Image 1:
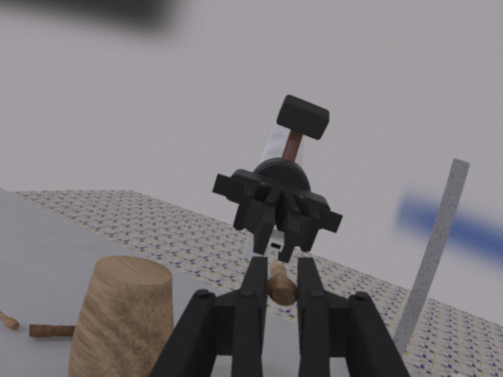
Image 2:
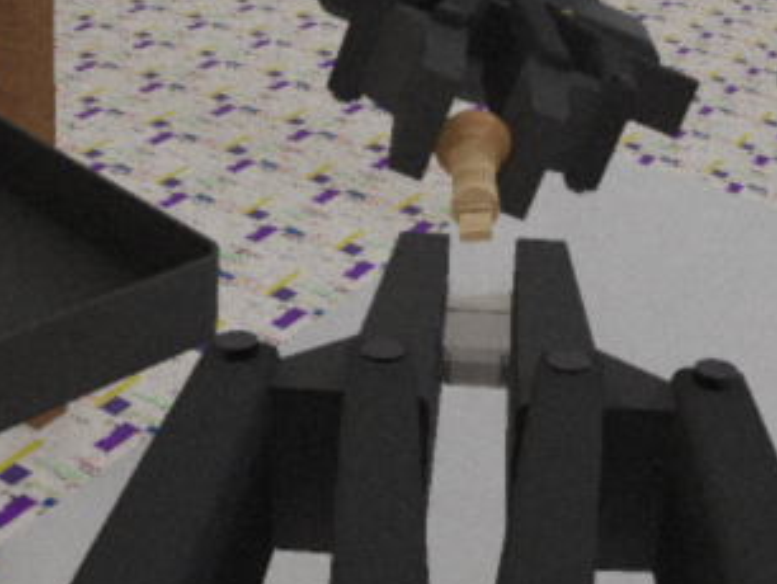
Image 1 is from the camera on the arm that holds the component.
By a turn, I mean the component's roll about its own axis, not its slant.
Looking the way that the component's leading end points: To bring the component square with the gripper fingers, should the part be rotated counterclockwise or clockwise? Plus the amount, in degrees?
Counterclockwise, 26°
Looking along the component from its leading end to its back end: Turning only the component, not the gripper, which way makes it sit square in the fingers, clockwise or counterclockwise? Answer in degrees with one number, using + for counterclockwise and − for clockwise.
-26
